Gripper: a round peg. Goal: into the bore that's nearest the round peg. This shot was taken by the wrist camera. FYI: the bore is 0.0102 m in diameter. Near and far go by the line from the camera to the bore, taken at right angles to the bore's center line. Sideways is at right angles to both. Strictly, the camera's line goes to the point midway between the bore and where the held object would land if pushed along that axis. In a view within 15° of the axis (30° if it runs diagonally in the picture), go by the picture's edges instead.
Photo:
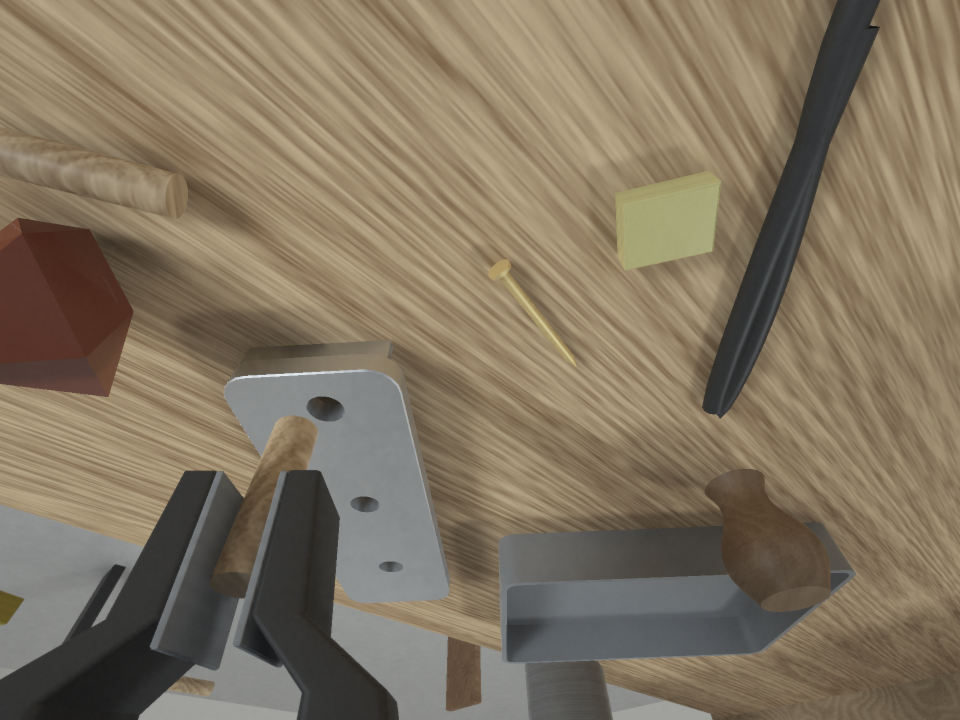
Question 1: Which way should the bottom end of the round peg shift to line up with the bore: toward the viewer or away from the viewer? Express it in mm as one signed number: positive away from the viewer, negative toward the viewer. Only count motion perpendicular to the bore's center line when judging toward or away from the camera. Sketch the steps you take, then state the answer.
Tip at (296, 430), bore at (325, 409)
Gap along the axis ≈ 19.4 mm
Pushed straight in, it lands at (319, 370)
Its miss has a component of 35.0 px toward the viewer
Scale that way ≈ 2.6 px/mm
Offset = 35.0 / 2.6 = 13.5 mm
=> +13.5
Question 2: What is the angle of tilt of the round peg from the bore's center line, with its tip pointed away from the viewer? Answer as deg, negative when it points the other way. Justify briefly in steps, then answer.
If it were straight, the round peg would be seen about 53° from end-on
It's seen about 50° from end-on
Its back end leans 53 - 50 = 3° toward the viewer, so its tip points away from the viewer
=> +3
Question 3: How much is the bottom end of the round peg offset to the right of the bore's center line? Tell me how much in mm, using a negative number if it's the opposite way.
-4.8
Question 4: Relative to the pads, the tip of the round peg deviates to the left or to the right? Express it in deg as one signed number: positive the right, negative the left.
0
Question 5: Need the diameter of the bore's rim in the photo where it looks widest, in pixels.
39 px
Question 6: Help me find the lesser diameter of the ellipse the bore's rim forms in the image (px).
24 px
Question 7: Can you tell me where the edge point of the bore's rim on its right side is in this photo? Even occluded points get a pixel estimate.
(344, 414)
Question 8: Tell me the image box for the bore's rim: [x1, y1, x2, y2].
[306, 396, 344, 421]
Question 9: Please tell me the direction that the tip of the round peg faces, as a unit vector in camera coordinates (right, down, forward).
[-0.06, -0.62, 0.78]
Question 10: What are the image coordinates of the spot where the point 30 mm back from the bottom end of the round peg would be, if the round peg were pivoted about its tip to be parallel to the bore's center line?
(243, 569)
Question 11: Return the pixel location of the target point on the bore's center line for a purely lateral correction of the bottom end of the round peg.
(306, 468)
